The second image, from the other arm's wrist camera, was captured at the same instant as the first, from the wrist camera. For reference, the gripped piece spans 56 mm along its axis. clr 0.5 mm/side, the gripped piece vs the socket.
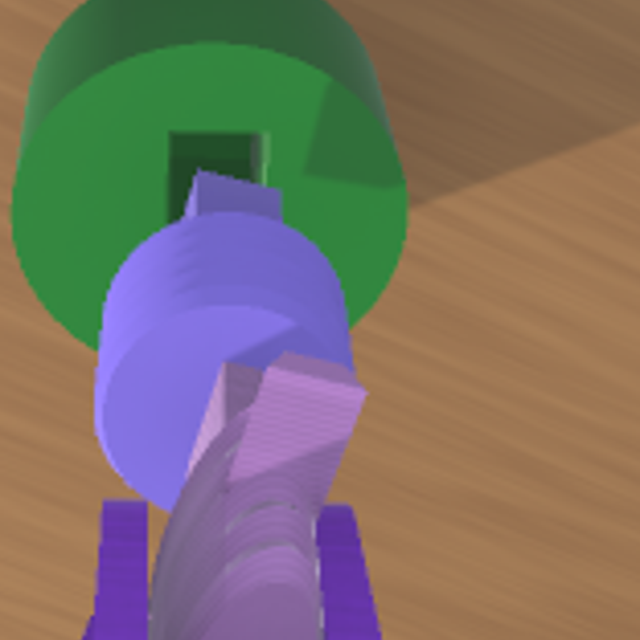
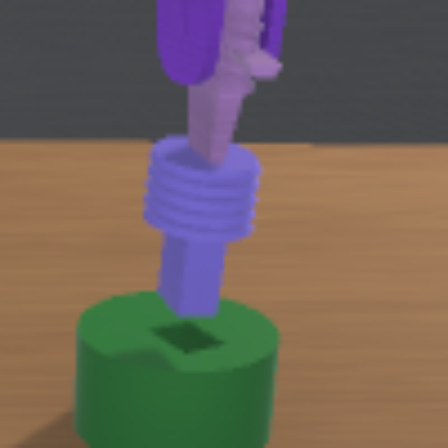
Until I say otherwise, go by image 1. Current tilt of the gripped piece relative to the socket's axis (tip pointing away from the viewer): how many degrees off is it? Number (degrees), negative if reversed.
3
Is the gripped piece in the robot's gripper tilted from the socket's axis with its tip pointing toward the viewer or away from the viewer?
Away
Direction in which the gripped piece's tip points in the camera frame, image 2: [-0.11, 0.92, 0.39]
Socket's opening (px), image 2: [186, 336]
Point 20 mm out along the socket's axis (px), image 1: [225, 318]
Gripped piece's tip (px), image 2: [186, 304]
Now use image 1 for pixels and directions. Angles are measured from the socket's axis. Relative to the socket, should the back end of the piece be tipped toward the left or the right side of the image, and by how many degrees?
Toward the right side, 2 degrees
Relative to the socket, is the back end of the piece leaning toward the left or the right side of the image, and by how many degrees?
Toward the left side, 2 degrees
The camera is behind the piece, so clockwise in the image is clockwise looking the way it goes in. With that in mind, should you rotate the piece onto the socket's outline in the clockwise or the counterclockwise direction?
Rotate it in the counterclockwise direction.
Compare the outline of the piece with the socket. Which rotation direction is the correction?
Counterclockwise
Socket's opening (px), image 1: [216, 189]
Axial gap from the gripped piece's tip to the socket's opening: 0.0060 m
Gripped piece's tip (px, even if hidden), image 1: [222, 227]
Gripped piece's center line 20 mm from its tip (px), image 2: [200, 196]
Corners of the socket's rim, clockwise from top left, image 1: [171, 133], [265, 135], [259, 243], [169, 241]
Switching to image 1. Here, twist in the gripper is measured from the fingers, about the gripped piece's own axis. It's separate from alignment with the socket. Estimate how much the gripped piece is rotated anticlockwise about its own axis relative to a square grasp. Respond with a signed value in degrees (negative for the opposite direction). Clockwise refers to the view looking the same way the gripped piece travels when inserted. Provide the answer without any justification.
-14
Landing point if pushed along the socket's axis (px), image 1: [220, 191]
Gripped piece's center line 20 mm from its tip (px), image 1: [223, 357]
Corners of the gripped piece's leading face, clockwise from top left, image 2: [158, 293], [194, 292], [215, 315], [178, 317]
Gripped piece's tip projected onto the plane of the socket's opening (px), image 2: [184, 336]
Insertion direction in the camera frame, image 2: [-0.06, 0.93, 0.37]
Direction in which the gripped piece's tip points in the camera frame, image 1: [0.06, -0.41, 0.91]
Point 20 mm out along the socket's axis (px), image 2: [194, 228]
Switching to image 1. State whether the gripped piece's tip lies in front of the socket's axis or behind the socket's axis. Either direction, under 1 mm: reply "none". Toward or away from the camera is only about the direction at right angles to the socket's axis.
none
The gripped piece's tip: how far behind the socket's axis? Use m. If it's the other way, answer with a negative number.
0.0003
